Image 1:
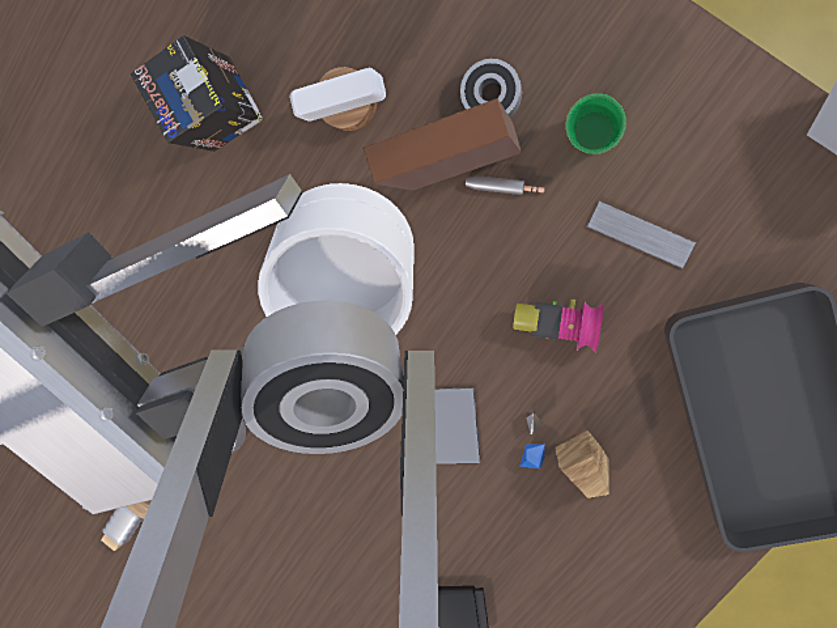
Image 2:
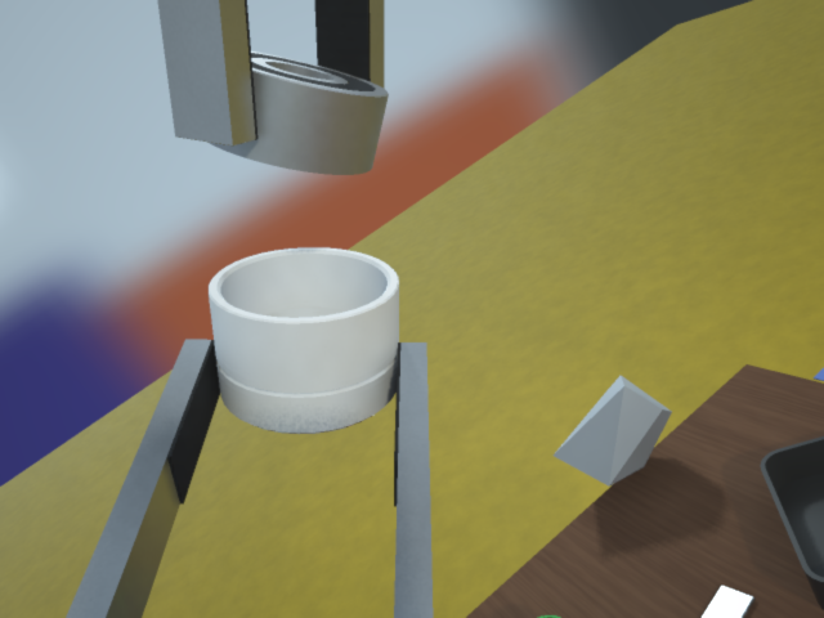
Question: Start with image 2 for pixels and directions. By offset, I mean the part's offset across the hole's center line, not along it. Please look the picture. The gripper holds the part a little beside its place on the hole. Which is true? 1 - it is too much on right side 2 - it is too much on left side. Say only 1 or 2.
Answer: 2
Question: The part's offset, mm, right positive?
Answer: -2.4 mm
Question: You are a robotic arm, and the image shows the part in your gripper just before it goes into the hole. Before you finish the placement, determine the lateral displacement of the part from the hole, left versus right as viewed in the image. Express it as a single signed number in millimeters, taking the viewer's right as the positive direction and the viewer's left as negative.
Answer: -2.4 mm
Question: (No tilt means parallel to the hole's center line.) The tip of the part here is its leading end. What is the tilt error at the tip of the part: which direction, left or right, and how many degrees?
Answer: Left, 13°
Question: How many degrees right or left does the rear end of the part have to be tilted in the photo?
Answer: 13° left.
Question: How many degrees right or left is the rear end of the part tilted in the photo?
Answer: 13° right.
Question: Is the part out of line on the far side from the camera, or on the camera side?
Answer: On the far side from the camera, 2.1 mm.
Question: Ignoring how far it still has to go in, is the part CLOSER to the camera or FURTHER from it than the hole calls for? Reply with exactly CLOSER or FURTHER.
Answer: FURTHER
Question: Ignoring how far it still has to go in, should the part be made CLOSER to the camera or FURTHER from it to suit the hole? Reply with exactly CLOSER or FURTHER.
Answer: CLOSER
